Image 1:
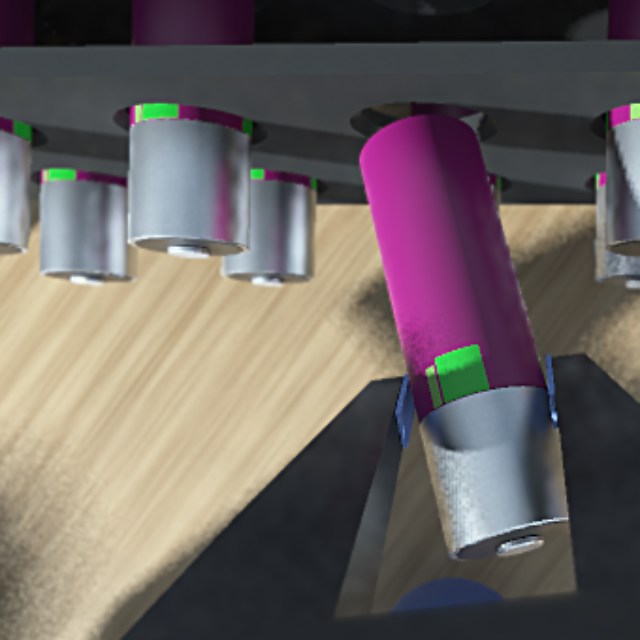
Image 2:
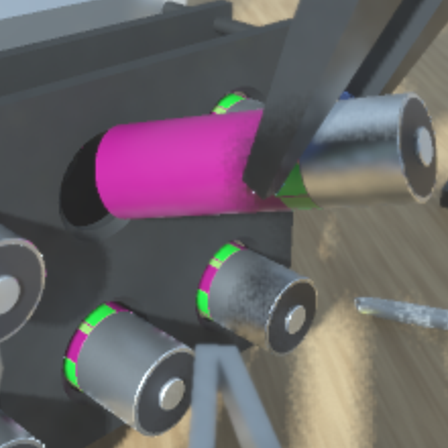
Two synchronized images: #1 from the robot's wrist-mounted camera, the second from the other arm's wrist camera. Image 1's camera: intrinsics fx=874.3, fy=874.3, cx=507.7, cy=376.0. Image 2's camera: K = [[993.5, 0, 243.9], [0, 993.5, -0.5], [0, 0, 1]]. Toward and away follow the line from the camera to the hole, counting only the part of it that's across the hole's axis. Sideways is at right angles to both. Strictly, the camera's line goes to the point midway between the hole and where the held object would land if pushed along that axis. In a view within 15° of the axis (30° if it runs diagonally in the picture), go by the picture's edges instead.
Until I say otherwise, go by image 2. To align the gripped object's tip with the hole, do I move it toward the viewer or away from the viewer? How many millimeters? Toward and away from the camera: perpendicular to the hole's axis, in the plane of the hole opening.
away, 3.3 mm
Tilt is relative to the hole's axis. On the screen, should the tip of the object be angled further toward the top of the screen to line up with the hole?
Yes
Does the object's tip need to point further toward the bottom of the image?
No
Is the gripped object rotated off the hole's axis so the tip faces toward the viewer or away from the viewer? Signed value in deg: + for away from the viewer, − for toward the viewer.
-3
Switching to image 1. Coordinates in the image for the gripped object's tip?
x=419, y=151
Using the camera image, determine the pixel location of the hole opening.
x=424, y=126
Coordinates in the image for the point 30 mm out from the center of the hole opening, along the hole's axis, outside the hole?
x=422, y=291
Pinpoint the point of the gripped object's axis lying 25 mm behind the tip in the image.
x=450, y=276
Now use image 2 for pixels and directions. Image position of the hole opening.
x=106, y=185
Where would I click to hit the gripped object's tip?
x=123, y=171
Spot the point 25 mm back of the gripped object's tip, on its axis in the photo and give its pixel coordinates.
x=218, y=163
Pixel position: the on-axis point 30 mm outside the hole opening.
x=197, y=231
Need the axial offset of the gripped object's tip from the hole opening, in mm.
6.1 mm
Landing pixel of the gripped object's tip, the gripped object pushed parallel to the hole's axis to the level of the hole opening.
x=105, y=163
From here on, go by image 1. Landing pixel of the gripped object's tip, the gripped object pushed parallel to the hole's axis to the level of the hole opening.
x=419, y=117
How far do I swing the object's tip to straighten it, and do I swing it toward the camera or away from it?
20°, toward the camera
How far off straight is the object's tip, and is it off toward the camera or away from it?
20°, away from the camera
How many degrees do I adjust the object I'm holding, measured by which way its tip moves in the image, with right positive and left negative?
13°
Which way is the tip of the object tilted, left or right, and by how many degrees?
Left, 13 degrees
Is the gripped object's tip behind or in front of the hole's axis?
in front
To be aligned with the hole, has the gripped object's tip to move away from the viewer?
yes
